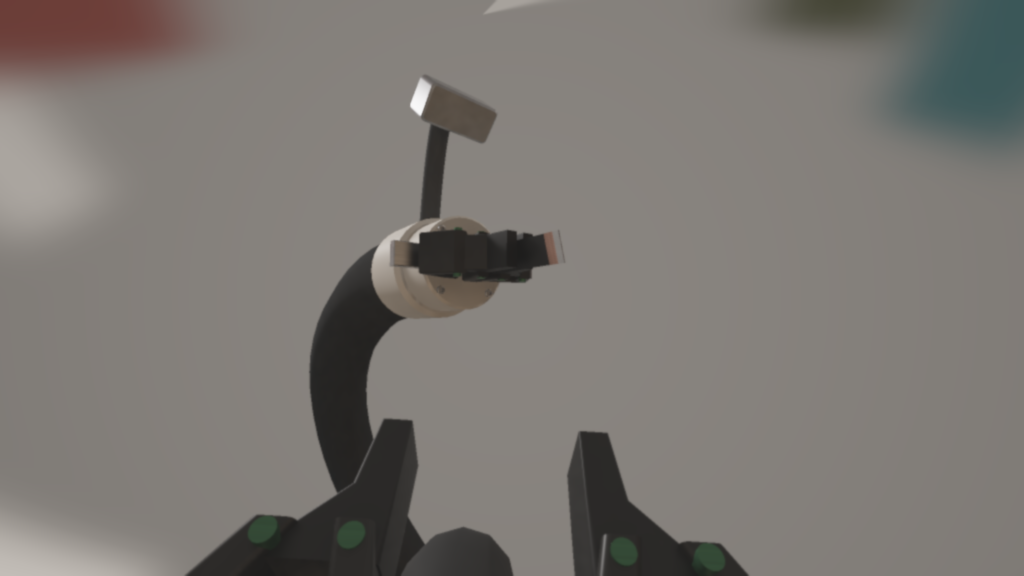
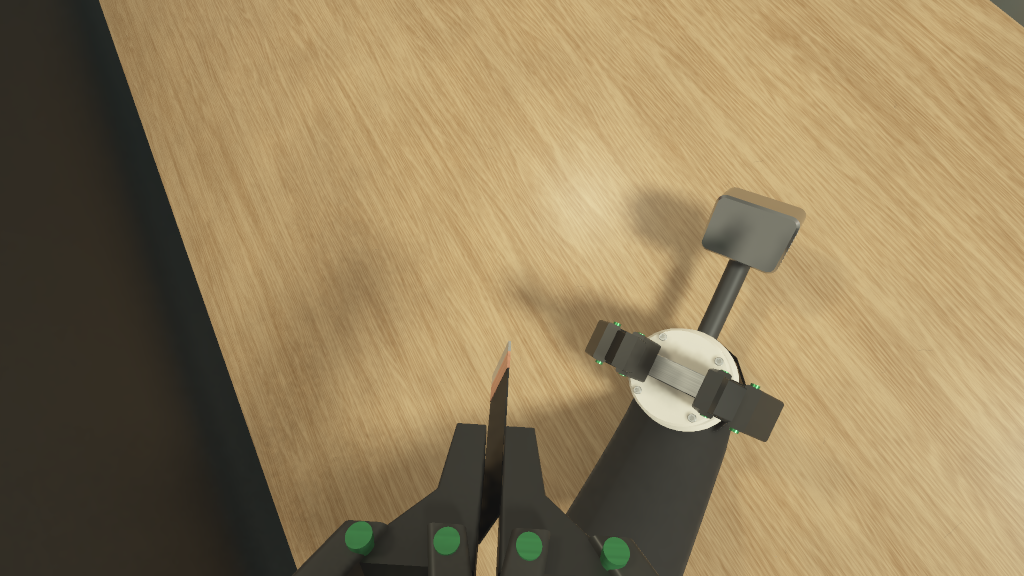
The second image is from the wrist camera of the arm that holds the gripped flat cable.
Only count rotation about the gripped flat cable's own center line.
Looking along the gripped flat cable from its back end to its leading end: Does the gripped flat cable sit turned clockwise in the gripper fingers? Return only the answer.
yes
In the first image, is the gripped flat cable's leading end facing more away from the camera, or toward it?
toward
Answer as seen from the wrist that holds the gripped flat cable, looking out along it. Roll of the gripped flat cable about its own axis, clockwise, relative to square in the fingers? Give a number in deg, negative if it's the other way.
15.2
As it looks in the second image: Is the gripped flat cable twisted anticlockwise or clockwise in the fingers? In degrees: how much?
clockwise, 15.2°
